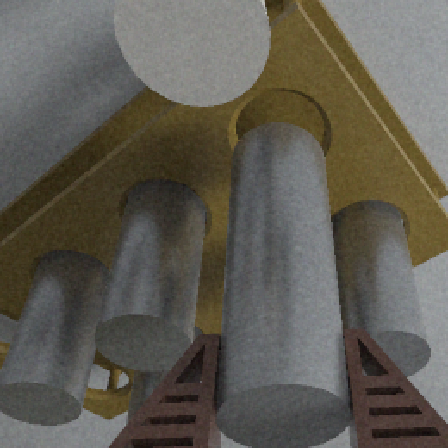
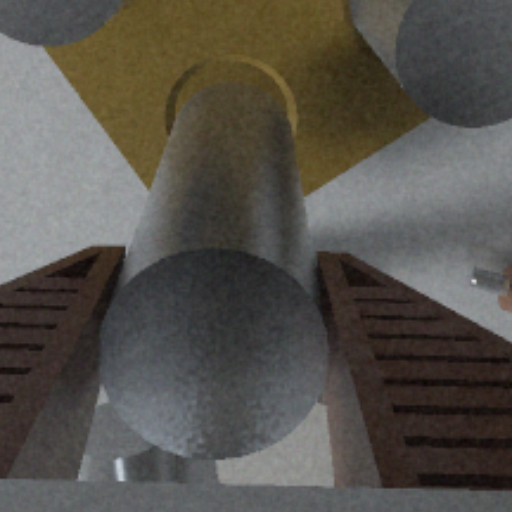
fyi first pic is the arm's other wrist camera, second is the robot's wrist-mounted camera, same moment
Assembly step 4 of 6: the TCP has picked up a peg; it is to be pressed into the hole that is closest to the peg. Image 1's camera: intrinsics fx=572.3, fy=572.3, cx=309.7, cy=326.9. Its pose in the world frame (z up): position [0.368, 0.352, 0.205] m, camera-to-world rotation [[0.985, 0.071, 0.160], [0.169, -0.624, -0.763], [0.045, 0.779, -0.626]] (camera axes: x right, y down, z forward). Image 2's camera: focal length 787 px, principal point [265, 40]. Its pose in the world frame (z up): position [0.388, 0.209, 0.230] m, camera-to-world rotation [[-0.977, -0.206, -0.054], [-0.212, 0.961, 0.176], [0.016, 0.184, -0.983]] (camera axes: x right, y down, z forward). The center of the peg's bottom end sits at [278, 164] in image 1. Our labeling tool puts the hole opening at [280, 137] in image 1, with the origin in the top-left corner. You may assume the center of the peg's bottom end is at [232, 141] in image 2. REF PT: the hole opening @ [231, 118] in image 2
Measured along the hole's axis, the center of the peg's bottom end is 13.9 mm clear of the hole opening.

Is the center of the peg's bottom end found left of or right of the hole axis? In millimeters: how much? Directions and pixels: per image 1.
Left, 1 mm
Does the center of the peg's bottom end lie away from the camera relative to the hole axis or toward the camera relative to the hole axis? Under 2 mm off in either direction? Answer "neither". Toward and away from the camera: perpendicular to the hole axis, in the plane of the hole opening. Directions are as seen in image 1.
neither
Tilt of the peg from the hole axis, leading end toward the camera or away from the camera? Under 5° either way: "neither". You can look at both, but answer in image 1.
neither
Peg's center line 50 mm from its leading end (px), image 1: [281, 303]
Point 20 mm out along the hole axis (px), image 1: [281, 179]
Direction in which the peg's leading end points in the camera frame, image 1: [-0.05, -0.79, 0.62]
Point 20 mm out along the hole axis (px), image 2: [228, 147]
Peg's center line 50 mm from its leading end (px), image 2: [223, 243]
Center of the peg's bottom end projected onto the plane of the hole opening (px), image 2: [234, 121]
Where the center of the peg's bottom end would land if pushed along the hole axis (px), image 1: [277, 135]
